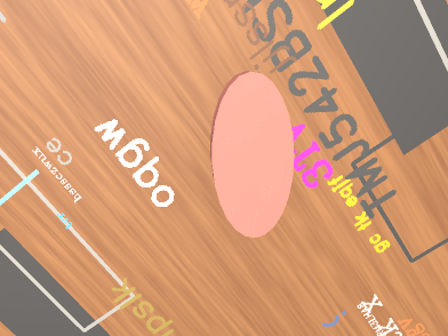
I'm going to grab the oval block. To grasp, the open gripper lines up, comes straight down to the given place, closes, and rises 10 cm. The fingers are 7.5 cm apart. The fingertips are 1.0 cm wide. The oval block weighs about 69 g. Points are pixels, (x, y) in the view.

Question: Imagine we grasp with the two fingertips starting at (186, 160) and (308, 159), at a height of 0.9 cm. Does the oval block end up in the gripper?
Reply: Yes
